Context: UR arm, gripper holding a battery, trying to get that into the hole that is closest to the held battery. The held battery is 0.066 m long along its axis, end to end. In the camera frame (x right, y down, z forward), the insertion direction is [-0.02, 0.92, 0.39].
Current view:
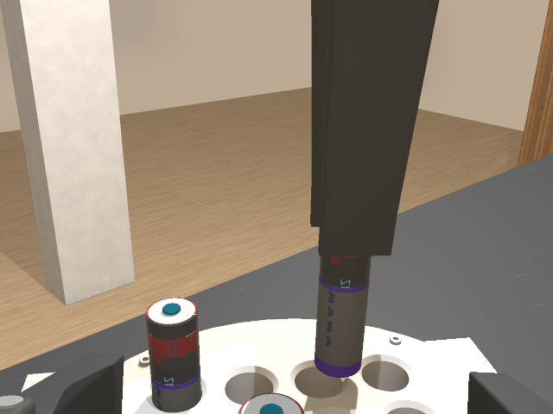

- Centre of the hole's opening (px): (318, 378)
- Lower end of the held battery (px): (337, 362)
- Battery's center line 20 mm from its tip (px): (340, 320)
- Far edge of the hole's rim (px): (320, 362)
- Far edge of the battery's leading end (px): (338, 348)
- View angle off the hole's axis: 51°
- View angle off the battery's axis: 52°
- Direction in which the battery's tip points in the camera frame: [-0.02, 0.92, 0.40]
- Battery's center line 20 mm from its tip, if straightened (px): (340, 319)
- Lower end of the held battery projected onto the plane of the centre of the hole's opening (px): (336, 377)
